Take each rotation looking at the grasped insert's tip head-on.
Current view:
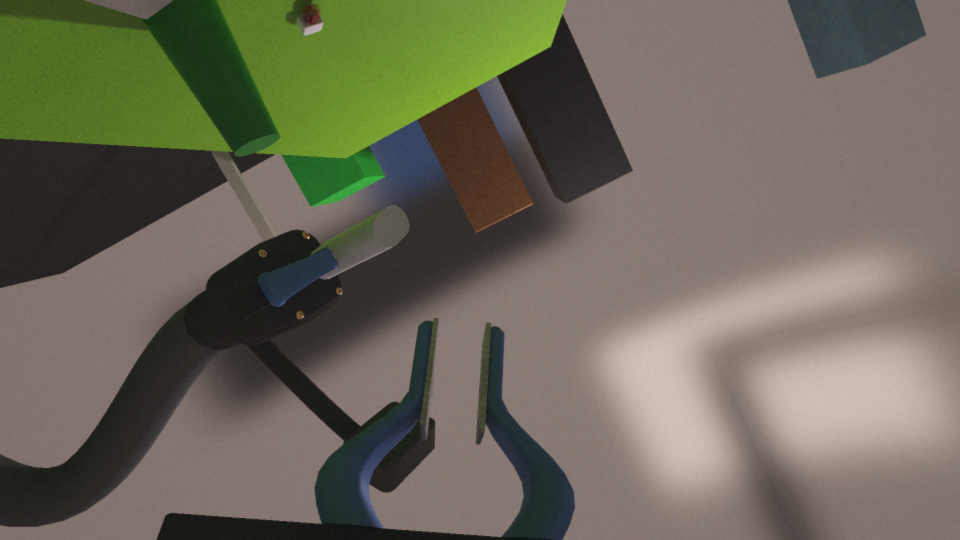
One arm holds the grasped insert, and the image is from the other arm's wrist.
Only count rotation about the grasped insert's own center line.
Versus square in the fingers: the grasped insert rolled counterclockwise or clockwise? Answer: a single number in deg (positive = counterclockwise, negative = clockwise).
10
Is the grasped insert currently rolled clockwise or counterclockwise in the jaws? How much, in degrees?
Counterclockwise, 10°
